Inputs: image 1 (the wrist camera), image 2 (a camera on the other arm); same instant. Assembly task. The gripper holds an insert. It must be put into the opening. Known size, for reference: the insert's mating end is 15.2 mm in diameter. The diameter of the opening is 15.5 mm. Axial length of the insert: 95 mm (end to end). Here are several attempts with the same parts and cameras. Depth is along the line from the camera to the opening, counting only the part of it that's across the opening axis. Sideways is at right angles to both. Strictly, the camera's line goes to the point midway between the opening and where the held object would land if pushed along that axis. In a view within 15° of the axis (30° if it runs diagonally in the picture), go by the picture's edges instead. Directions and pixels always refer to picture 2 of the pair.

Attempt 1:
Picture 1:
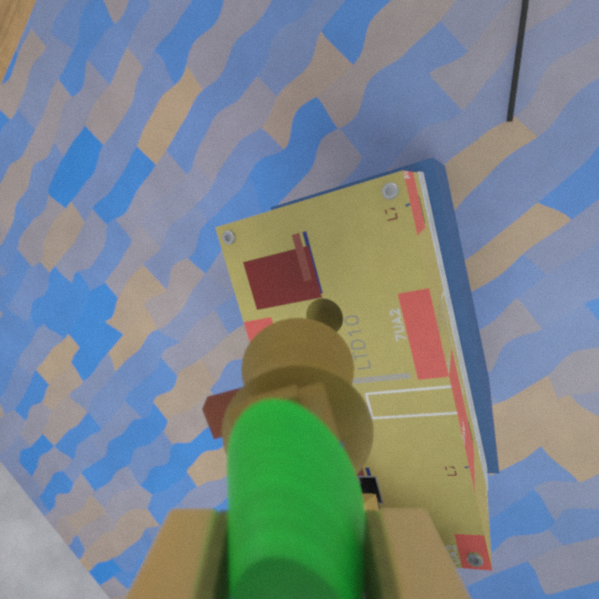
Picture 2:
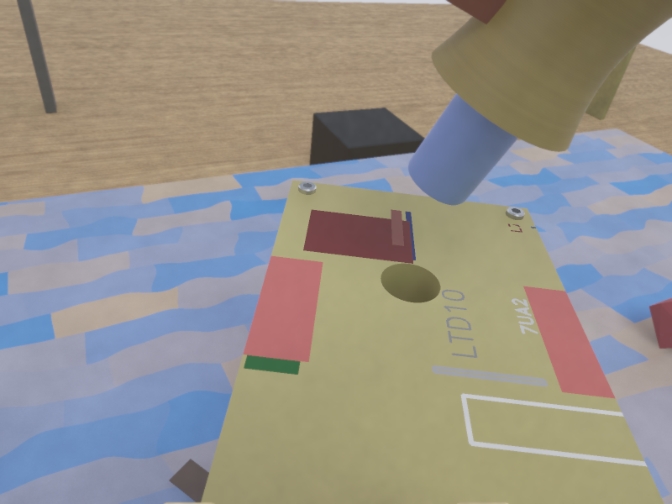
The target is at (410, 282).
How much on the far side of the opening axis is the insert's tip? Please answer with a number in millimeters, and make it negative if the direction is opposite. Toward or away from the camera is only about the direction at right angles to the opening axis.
0.0

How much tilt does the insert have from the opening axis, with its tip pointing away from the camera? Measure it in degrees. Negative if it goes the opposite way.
1.0

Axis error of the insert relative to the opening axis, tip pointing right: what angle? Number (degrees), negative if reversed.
-21.3

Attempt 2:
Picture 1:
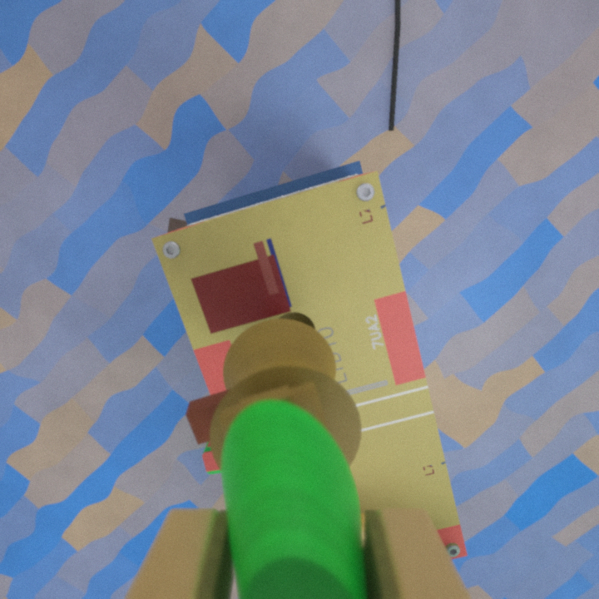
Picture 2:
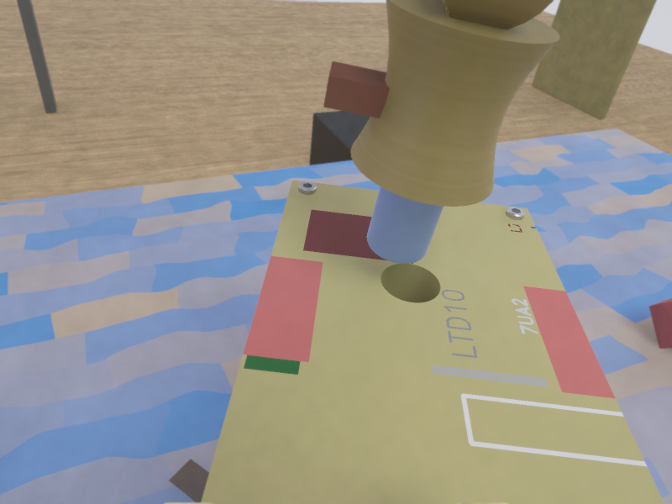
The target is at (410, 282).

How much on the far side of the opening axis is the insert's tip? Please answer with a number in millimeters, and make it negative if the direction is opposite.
0.3

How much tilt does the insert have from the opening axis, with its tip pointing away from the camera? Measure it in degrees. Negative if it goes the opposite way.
0.6

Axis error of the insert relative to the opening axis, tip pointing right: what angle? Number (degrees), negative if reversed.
-4.9

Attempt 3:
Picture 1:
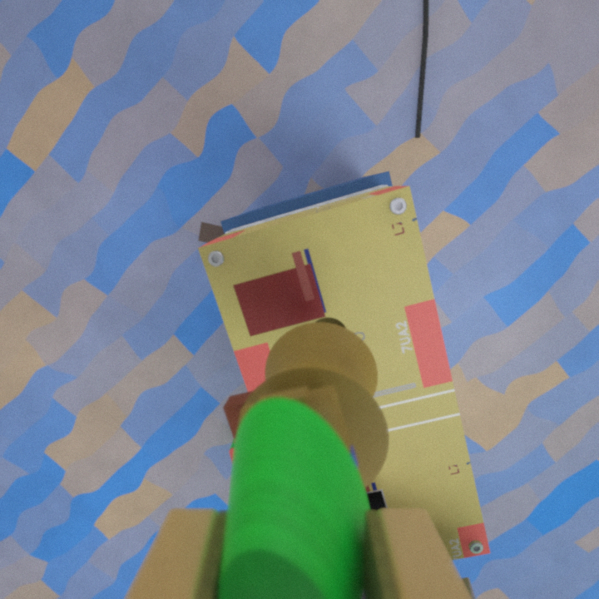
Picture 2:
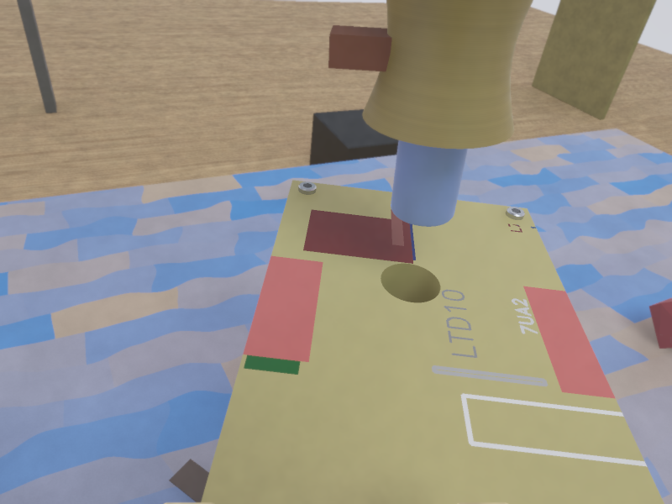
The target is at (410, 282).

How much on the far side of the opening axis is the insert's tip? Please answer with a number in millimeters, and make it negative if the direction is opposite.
3.2

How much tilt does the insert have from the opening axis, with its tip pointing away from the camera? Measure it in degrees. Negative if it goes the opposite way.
-1.4

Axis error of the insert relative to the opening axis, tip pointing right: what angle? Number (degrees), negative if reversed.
3.7

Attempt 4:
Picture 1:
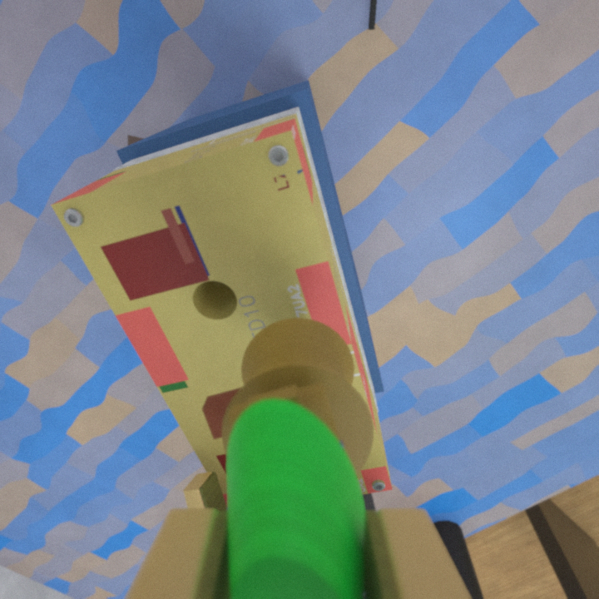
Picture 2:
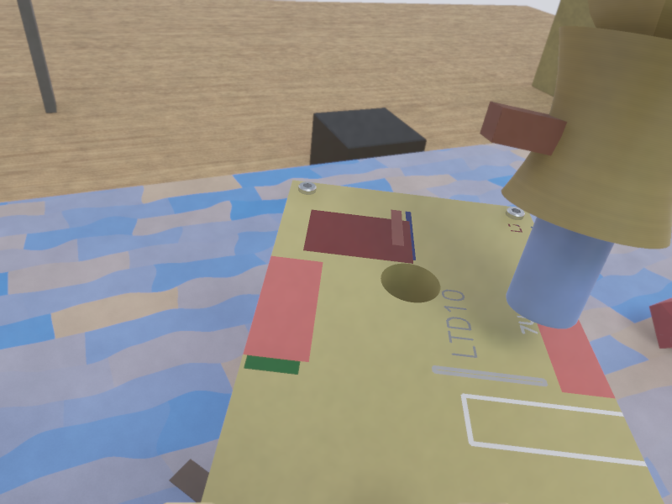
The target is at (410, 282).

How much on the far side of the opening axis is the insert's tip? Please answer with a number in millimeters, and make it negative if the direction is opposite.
-7.6

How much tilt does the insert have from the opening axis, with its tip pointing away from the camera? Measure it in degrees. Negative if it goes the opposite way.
-14.1

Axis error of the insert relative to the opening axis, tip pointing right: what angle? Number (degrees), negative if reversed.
-0.5

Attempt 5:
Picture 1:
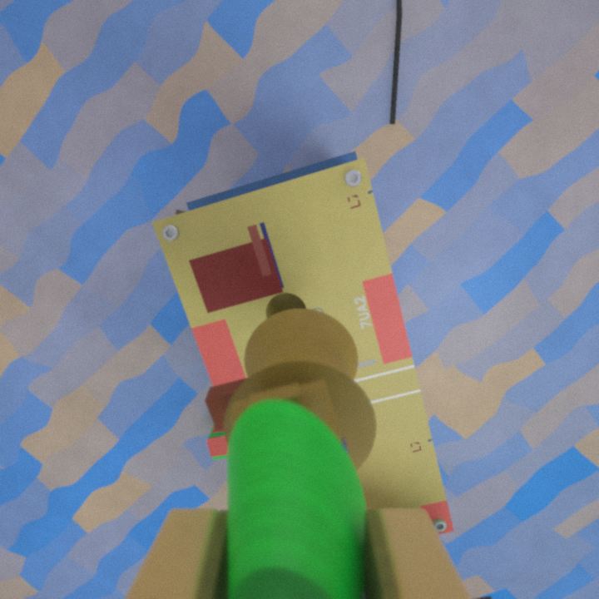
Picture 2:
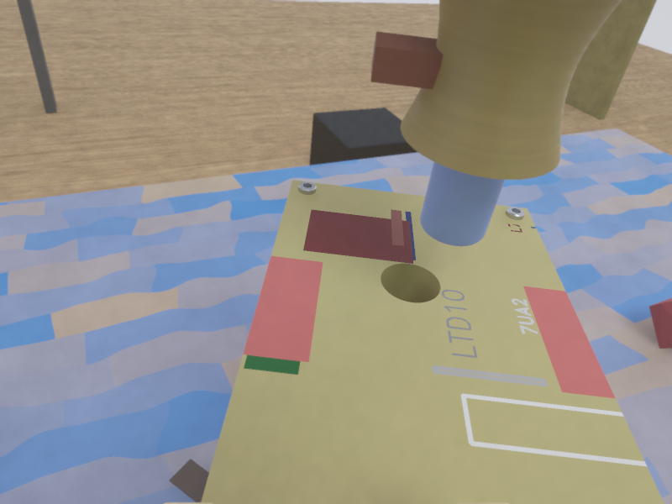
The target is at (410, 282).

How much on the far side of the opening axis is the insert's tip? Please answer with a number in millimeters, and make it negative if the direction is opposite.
-0.6

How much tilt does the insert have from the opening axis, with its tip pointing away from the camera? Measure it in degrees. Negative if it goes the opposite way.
3.0

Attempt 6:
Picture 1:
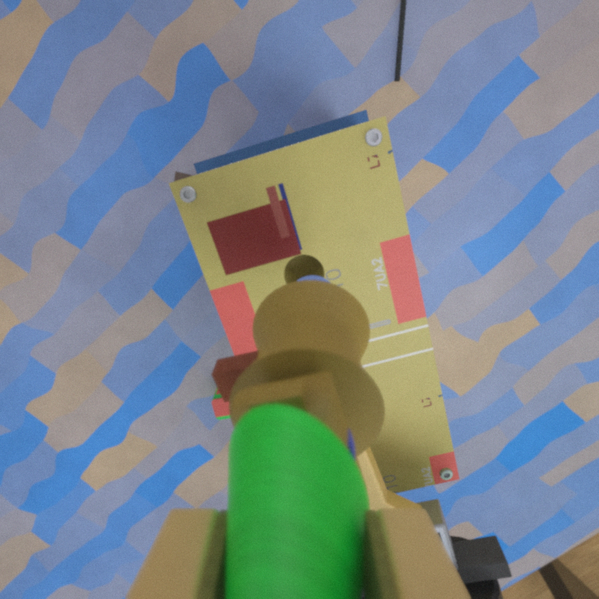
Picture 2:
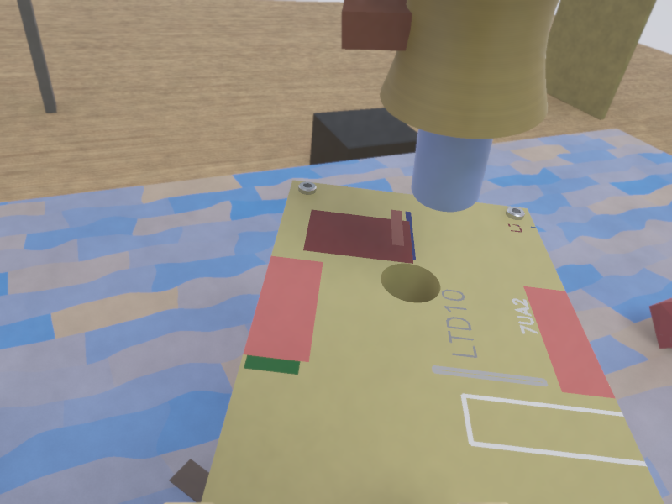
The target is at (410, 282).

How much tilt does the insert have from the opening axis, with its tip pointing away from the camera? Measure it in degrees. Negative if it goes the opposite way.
6.9

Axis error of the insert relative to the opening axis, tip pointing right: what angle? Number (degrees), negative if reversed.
3.8
